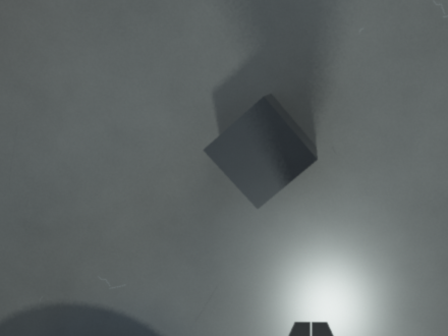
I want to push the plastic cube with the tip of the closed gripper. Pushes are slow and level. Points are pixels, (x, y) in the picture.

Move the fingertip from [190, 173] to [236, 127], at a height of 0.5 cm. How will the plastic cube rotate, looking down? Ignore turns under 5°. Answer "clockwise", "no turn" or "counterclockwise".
clockwise
